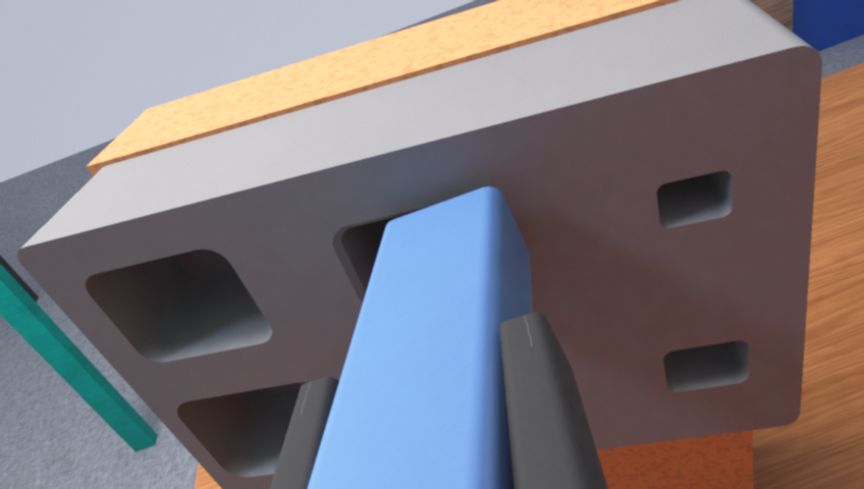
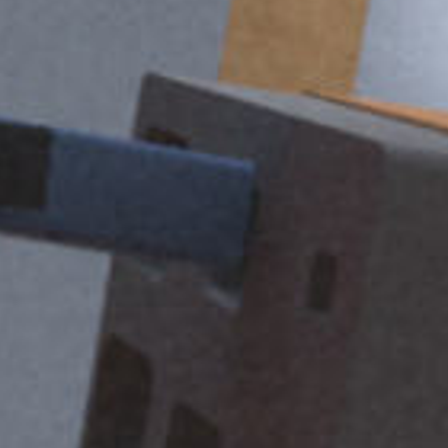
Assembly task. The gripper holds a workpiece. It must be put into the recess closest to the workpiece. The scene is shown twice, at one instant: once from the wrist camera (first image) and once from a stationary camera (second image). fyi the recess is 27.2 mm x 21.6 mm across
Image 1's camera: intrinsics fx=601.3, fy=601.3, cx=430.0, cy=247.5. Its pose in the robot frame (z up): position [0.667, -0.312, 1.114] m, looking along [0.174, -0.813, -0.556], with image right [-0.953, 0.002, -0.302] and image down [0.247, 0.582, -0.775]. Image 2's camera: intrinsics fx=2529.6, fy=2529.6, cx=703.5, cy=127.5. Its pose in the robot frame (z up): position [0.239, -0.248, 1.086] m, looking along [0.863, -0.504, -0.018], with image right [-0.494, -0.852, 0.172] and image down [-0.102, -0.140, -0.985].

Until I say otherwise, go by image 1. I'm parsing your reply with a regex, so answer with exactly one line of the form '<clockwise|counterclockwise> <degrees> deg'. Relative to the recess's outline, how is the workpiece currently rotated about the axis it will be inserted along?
counterclockwise 8 deg

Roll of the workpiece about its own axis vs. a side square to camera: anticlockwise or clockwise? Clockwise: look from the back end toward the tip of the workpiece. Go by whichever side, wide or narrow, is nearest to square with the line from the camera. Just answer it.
anticlockwise

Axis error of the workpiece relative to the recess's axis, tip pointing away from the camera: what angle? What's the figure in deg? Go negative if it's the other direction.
1

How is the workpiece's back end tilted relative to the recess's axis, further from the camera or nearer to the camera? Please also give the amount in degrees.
nearer, 1°

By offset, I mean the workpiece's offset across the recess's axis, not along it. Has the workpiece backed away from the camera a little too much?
No

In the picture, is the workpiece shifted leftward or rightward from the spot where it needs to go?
It's shifted rightward.

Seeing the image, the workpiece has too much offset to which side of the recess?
The right
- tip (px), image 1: (457, 242)
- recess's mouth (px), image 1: (411, 261)
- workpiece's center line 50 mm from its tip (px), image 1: (432, 452)
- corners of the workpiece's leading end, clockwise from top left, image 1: (380, 224), (497, 182), (533, 260), (422, 294)
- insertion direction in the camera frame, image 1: [0.06, -0.60, 0.80]
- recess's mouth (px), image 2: (229, 238)
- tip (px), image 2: (230, 217)
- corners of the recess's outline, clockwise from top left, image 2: (219, 174), (258, 190), (238, 305), (201, 284)
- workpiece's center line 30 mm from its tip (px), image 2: (68, 188)
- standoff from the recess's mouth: 4 mm
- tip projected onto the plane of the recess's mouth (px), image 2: (250, 220)
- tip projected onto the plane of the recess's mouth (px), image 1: (457, 231)

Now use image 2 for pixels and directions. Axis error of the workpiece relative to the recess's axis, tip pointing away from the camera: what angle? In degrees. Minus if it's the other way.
-2

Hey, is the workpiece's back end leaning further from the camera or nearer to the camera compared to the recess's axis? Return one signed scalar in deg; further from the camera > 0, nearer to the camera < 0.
2
